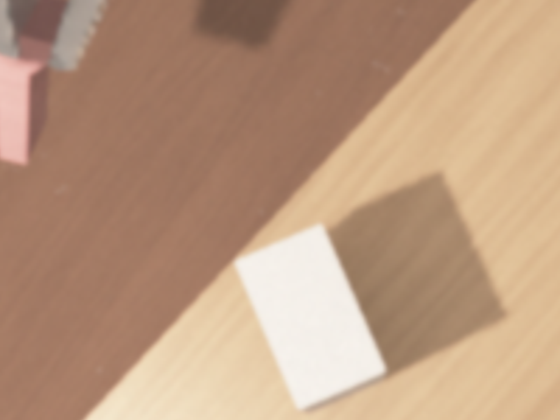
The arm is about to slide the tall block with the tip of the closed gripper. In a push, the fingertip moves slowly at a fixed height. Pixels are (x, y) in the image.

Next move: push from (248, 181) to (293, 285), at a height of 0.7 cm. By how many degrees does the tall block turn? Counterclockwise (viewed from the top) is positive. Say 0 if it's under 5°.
0
